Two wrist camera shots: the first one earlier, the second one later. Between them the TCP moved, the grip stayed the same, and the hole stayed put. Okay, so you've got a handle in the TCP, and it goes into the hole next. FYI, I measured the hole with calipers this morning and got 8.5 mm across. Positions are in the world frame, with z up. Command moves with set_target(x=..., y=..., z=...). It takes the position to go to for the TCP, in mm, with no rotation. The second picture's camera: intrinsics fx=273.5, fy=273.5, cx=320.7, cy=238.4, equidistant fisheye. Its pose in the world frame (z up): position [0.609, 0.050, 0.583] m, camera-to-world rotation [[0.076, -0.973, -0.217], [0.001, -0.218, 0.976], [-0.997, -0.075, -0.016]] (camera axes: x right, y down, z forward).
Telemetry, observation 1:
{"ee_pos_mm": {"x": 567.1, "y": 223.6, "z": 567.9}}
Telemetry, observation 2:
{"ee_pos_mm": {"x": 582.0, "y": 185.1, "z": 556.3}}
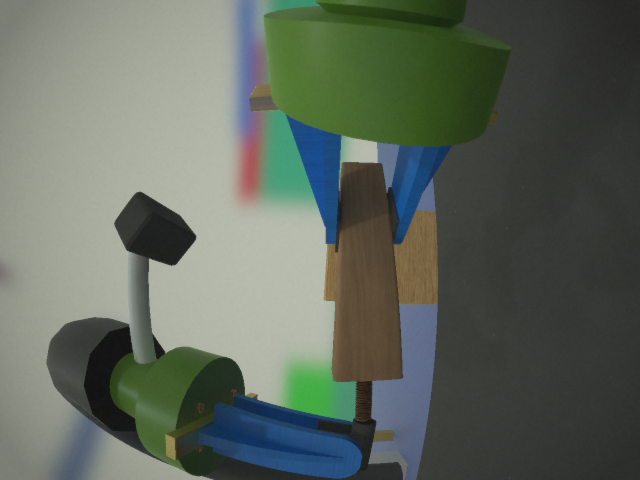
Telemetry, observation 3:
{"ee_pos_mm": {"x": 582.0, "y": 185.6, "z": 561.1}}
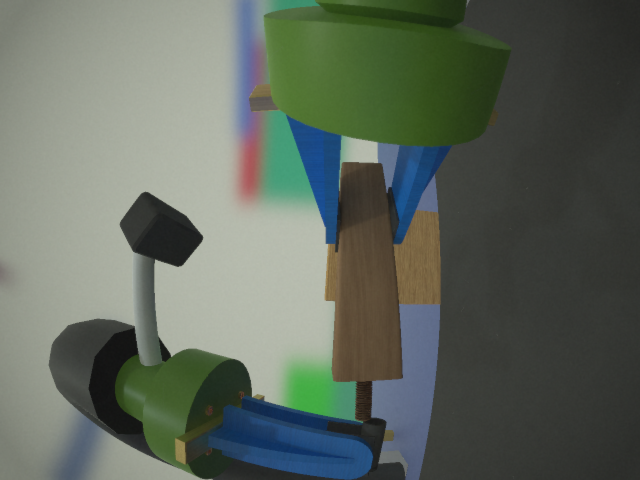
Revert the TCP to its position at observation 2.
set_target(x=582.0, y=185.1, z=556.3)
